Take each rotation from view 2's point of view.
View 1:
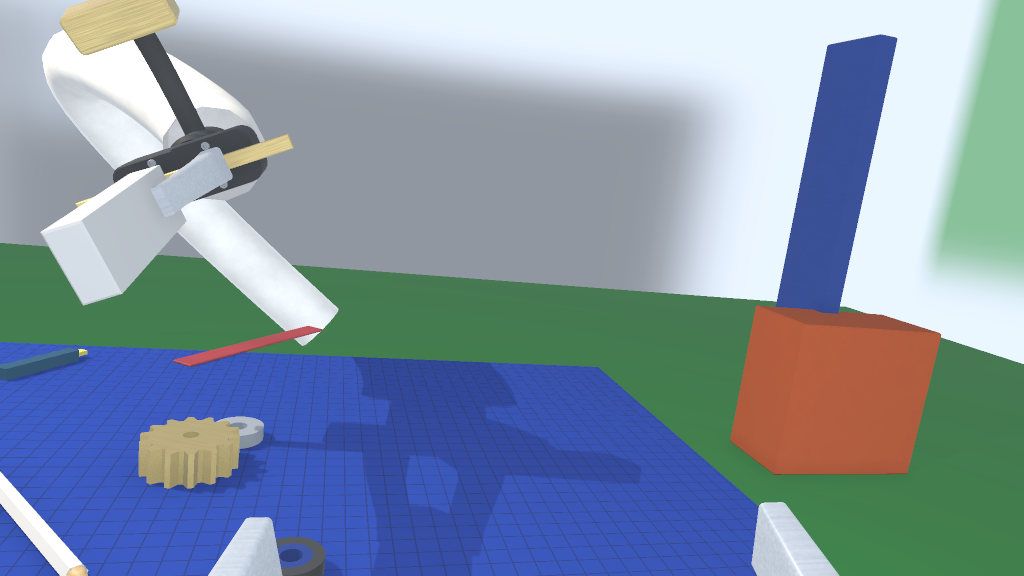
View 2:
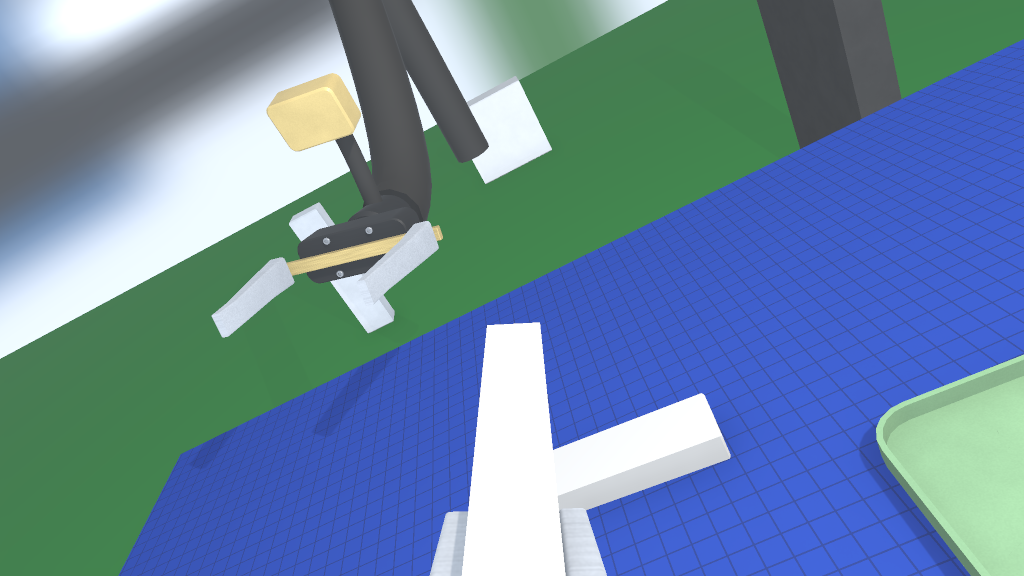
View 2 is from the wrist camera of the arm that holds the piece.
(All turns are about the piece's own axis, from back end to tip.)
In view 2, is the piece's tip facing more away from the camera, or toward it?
away
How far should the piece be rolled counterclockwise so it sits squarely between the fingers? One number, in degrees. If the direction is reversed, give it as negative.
-2
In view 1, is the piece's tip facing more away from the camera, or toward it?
toward
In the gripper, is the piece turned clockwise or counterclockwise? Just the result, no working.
counterclockwise
